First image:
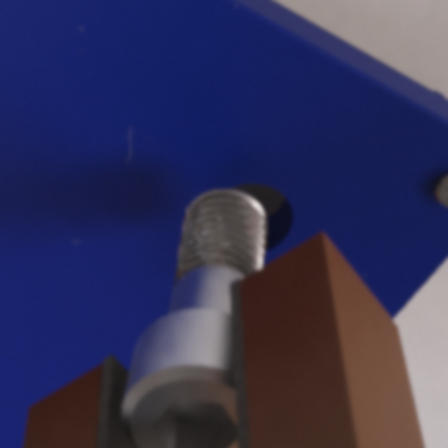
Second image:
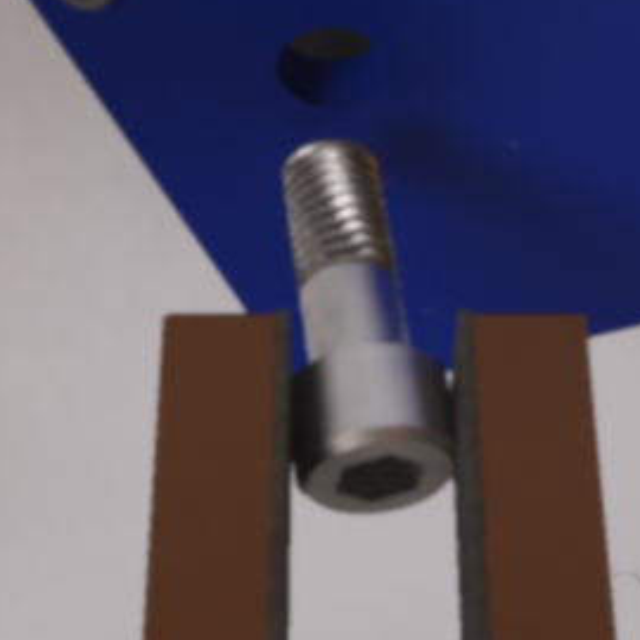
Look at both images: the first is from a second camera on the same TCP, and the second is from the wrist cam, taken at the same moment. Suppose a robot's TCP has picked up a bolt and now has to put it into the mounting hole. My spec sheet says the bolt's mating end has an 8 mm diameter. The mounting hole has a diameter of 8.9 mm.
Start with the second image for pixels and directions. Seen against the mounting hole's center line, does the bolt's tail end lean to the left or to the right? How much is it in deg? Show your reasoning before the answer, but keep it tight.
Tip at (329,167)
20 mm back along its center line: (363,373)
If it were straight, that would be at (328,362)
The difference has a component of 34.7 px to the right
At about 13.33 px/mm, that's 34.7 / 13.33 = 2.6 mm
Its tail end leans asin(2.6 / 20) = 7° that way, so its tip points to the left
=> 7° right
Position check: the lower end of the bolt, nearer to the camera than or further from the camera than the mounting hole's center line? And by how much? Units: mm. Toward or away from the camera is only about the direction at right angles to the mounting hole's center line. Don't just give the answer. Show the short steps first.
The second image: tip at (329,167), mounting hole at (331,68)
The first image: tip at (226,220), mounting hole at (249,219)
Let g be the gap along the axis, d the offset away from the second image's camera, and s the offset to the right in the second image
s ≈ -0.1 mm
In the second image it looks 8.1 mm out along the axis: 0.68 g + 0.73 d = 8.1
In the first image it looks -0.3 mm out along the axis: 0.58 g - 0.73 d + 0.37 s = -0.3
Solving: g = 6.2 mm, d = 5.3 mm
=> 5.3 mm further
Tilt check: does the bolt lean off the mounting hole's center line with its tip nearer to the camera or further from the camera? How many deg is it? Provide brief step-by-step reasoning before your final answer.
If it were straight, the bolt would be seen about 46° from end-on
It's seen about 52° from end-on
Its tail end leans 52 - 46 = 6° further from the camera, so its tip points nearer to the camera
=> 6° nearer
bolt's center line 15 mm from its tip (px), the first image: (212,318)
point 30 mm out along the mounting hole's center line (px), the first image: (282,422)
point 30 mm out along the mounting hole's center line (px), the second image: (330,360)
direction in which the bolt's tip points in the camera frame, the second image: [-0.13, -0.82, 0.56]
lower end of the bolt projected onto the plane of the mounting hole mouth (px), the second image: (329,114)
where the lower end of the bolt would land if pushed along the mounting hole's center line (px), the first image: (221,185)
